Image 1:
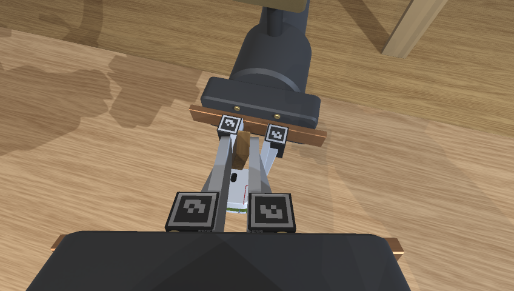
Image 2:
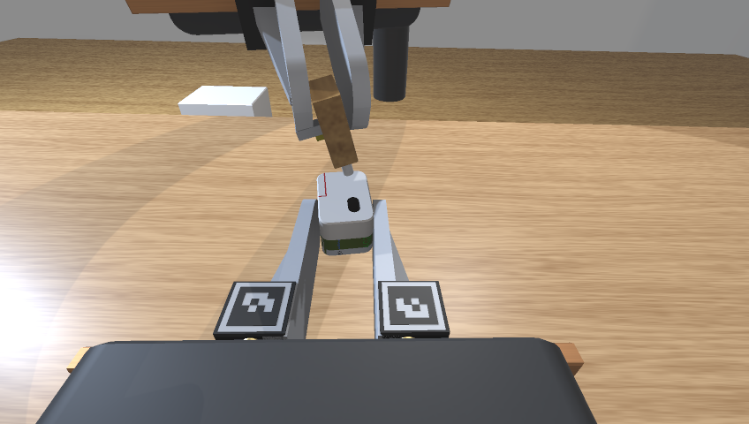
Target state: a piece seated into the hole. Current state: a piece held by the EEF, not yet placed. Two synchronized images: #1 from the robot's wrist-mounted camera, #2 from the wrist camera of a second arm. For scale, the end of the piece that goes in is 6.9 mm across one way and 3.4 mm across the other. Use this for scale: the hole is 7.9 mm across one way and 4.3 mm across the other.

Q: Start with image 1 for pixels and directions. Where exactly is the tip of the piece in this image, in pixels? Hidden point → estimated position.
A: (235, 163)
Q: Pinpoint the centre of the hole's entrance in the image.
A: (233, 177)
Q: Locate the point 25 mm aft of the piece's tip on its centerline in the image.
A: (242, 144)
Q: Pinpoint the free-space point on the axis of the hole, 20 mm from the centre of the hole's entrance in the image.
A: (232, 162)
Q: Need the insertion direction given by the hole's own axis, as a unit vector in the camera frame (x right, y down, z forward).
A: [-0.02, 0.59, 0.80]
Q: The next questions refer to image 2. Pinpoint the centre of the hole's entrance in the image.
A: (353, 204)
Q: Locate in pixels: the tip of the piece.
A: (347, 170)
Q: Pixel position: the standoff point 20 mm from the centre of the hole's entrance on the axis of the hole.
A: (353, 159)
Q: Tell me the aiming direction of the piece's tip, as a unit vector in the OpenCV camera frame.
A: [0.19, 0.72, 0.67]
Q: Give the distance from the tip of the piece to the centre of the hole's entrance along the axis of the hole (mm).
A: 17 mm
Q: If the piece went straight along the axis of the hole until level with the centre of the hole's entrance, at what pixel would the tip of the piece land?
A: (348, 208)
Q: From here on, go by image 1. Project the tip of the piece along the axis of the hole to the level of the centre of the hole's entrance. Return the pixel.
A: (237, 175)
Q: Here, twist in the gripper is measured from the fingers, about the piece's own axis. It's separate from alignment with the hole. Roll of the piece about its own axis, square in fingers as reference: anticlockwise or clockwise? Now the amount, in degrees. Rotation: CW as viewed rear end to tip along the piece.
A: Clockwise, 0.7°
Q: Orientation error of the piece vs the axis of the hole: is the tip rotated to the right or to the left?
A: Left
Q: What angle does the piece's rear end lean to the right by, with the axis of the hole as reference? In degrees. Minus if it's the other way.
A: 11.4
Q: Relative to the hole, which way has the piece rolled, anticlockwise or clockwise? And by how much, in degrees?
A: Anticlockwise, 5.4°
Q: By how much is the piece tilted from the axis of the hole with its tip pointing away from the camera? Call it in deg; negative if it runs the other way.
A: 7.8
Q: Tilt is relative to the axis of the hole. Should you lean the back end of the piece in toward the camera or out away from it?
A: away
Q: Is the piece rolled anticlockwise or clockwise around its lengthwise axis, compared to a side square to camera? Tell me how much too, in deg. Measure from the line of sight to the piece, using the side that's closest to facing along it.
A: Hard to tell from this view: somewhere between 9.0° clockwise and 19.0° anticlockwise. A closer look or another angle would help.
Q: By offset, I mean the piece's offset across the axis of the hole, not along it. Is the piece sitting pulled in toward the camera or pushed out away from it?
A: Pushed out away from the camera, 1 mm.
